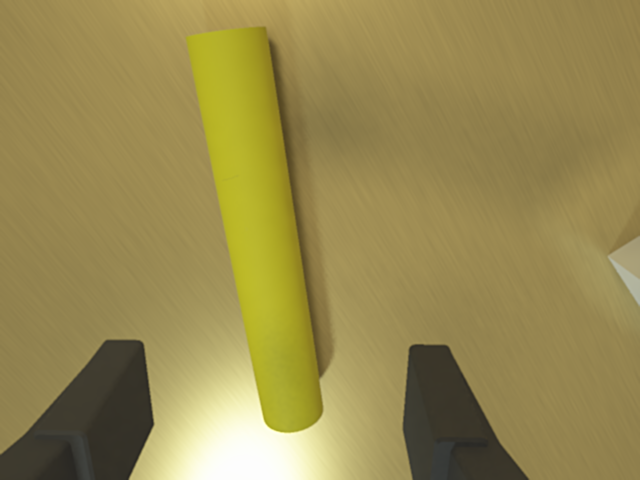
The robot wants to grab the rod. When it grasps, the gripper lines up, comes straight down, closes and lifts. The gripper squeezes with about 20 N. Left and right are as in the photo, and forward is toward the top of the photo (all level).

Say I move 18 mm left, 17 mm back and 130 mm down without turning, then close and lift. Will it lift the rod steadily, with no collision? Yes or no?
Yes

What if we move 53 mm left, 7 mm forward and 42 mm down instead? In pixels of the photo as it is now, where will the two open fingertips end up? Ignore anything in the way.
[14, 273] and [204, 275]

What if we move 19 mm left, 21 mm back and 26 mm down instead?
[123, 390] and [321, 393]
